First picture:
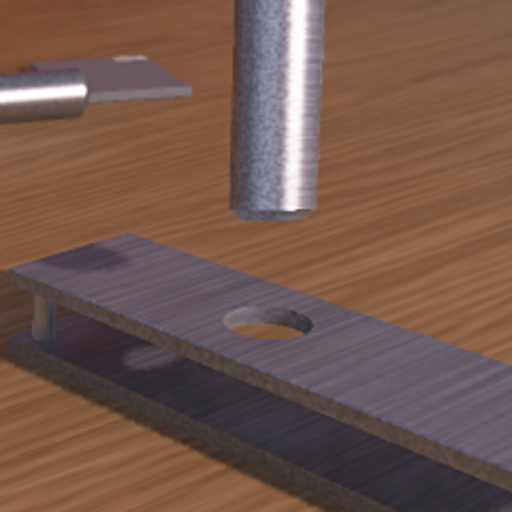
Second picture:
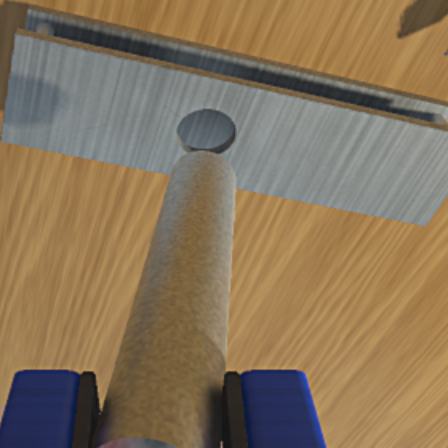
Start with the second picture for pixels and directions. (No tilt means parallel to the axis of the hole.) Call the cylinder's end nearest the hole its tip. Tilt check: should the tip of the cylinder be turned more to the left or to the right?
left
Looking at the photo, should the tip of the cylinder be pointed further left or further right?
It should be pointed further left.
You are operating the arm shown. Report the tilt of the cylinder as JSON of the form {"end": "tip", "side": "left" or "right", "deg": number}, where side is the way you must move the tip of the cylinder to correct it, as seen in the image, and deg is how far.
{"end": "tip", "side": "left", "deg": 8}
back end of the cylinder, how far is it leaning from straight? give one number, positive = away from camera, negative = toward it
-14°
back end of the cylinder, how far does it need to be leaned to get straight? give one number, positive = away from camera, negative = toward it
+14°
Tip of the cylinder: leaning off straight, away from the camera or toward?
Away
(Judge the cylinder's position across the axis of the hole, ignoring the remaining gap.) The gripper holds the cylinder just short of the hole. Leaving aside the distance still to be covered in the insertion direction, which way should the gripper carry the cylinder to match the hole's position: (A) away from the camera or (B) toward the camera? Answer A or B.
A
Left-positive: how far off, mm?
2 mm
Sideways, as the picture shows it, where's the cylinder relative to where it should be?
Too far left
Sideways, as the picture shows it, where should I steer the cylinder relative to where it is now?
Further right
